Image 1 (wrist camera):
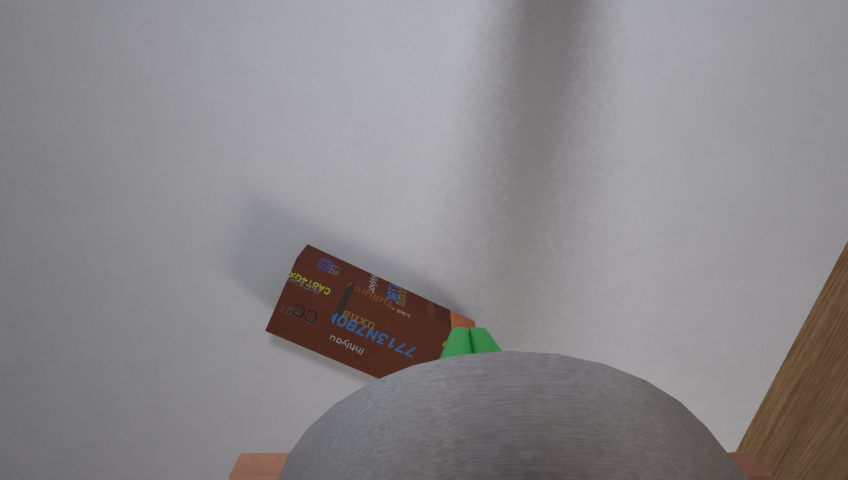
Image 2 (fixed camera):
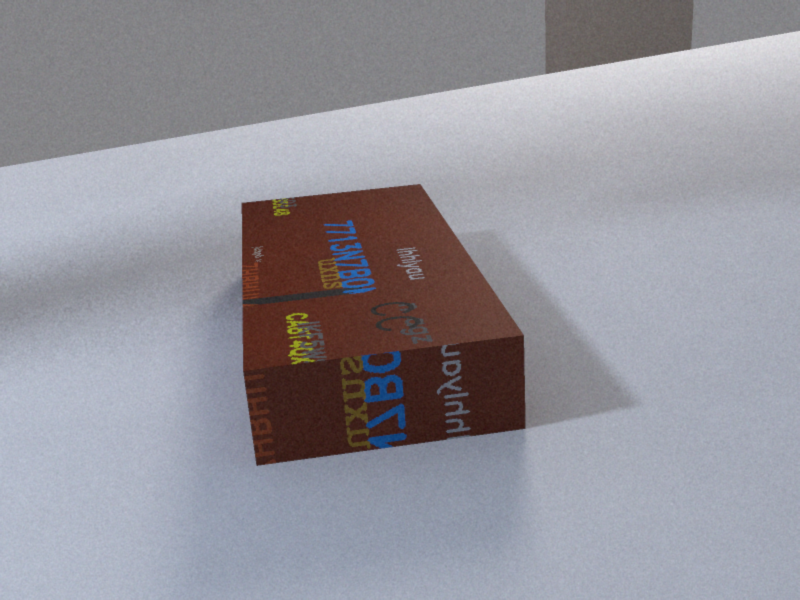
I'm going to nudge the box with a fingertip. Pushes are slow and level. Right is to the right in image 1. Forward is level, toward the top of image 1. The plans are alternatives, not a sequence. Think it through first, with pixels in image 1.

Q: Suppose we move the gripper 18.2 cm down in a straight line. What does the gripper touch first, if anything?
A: Path of the gripper's tip: (468, 332) to (448, 192)
Height above the table: 19.6 cm to 1.3 cm
Nothing is in the way.
Answer: Nothing

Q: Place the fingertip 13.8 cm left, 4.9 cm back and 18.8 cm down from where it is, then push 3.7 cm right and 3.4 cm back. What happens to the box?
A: Center of mass: (373, 325)
Path: (278, 247) to (327, 285)
The line of the push goes through the center of mass.
That leaves almost no lever to turn it.
Answer: It slides along with almost no turn.

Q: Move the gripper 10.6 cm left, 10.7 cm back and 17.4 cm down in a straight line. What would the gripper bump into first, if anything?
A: Path of the gripper's tip: (468, 332) to (319, 319)
Height above the table: 19.6 cm to 2.1 cm
After 22.1 cm, a finger hits the box at (322, 320).
Answer: The box

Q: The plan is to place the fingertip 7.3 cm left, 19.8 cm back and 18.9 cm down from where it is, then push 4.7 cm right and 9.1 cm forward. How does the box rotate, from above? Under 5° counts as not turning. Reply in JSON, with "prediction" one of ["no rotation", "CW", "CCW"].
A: Center of mass: (373, 325)
Path: (367, 392) to (415, 310)
Looking along the push, its line passes 2.7 cm right of the center of mass.
Pushing on the right turns it counterclockwise.
Answer: {"prediction": "CCW"}

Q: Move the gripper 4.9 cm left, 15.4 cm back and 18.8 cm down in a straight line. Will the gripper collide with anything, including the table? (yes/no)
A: Path of the gripper's tip: (468, 332) to (390, 355)
Height above the table: 19.6 cm to 0.8 cm
After 22.1 cm, a finger hits the box at (394, 356).
Answer: yes

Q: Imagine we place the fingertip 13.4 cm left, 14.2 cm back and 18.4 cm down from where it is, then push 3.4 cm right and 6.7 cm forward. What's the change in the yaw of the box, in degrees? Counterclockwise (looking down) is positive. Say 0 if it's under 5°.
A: Center of mass: (373, 325)
Path: (294, 346) to (325, 279)
Looking along the push, its line passes 5.3 cm left of the center of mass.
Pushing on the left turns it clockwise.
Answer: -35

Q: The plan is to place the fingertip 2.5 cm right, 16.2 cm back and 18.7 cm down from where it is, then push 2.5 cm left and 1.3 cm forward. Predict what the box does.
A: Center of mass: (373, 325)
Path: (472, 365) to (445, 353)
Looking along the push, its line passes 0.1 cm right of the center of mass.
That leaves almost no lever to turn it.
Answer: It slides along with almost no turn.
